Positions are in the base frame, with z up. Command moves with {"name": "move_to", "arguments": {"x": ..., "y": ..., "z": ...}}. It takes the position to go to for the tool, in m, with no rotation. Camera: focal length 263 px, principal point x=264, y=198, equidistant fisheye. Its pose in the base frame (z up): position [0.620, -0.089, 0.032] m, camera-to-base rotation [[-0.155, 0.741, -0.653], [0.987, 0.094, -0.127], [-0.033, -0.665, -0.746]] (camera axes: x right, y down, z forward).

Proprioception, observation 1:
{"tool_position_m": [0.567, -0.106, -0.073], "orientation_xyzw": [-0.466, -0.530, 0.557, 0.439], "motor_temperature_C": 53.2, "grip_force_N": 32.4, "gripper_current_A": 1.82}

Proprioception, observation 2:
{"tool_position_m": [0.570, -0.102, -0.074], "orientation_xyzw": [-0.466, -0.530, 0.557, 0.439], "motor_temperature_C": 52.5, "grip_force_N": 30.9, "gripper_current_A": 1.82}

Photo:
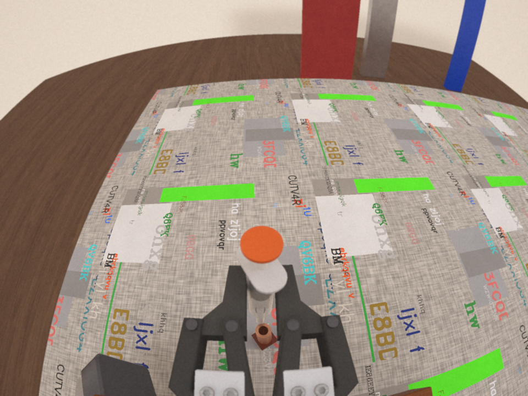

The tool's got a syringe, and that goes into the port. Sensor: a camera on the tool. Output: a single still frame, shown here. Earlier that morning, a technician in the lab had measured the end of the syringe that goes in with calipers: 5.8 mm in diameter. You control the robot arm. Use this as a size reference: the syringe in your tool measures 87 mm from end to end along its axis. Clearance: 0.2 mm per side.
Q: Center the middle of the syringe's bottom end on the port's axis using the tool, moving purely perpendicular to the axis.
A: {"name": "move_to", "arguments": {"x": 0.575, "y": -0.099, "z": -0.074}}

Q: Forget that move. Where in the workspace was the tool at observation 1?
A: [0.567, -0.106, -0.073]
